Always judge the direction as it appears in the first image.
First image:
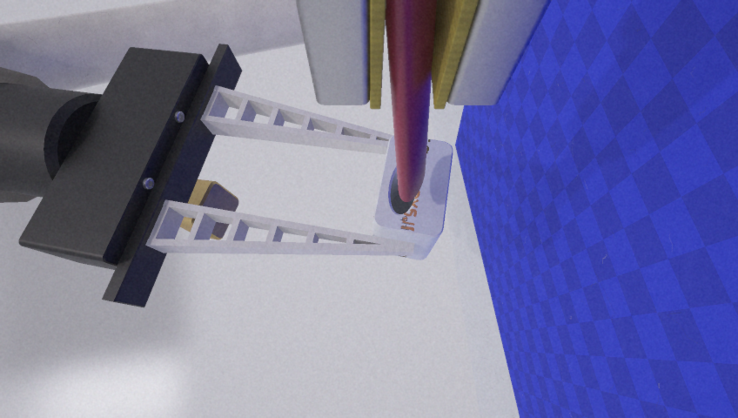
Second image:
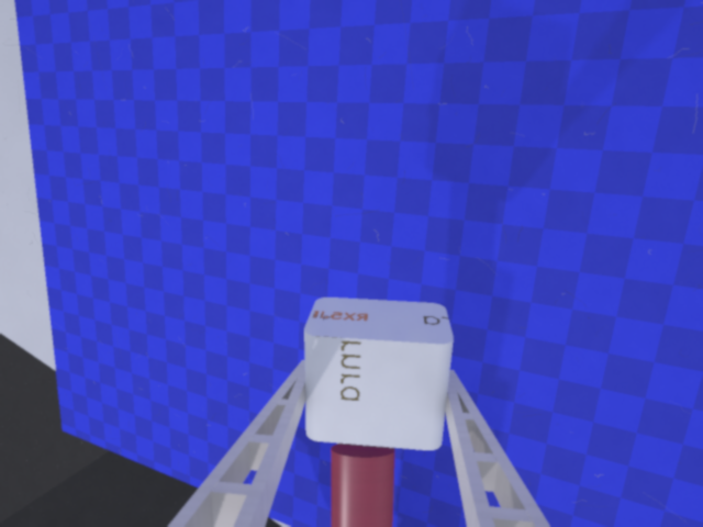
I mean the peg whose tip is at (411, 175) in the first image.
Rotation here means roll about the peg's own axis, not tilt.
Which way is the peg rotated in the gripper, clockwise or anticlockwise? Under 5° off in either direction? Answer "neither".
clockwise
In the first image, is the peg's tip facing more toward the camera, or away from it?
away
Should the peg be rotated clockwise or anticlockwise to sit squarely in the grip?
anticlockwise
